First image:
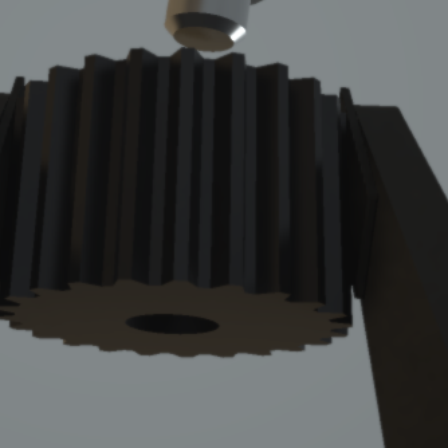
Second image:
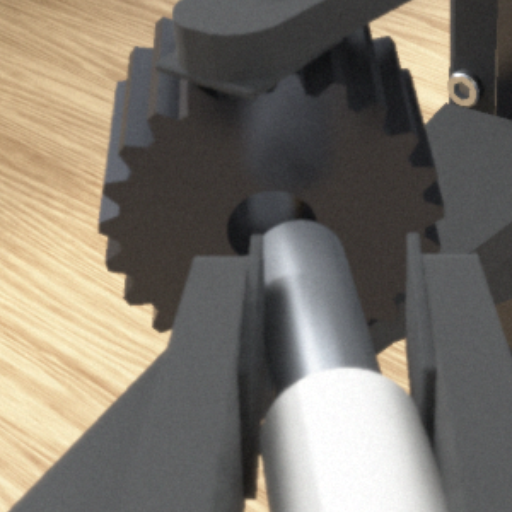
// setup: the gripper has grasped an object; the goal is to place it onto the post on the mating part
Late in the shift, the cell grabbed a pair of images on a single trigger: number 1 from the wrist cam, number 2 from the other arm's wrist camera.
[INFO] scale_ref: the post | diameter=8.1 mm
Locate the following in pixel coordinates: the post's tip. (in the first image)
(203, 39)
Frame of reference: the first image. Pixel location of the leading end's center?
(179, 120)
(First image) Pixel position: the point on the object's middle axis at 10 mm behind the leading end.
(175, 219)
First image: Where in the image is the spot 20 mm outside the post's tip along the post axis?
(173, 237)
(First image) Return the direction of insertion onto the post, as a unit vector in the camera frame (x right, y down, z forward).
[0.16, -0.93, 0.32]
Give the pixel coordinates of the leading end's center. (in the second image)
(272, 230)
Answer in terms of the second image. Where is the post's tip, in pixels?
(296, 257)
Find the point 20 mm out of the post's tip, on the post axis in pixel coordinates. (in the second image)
(274, 165)
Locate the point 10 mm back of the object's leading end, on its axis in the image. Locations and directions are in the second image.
(269, 174)
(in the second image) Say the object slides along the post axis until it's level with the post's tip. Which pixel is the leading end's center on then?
(281, 271)
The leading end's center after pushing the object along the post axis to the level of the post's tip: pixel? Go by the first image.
(191, 43)
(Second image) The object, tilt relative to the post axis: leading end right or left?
Left
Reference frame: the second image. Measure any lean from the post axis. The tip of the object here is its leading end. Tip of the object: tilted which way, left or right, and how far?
5° to the left
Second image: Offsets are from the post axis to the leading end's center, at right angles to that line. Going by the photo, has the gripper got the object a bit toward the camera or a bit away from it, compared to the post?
A bit away from the camera, 1.0 mm.
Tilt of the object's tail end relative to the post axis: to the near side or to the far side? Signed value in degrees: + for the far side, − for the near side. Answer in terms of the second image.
-6
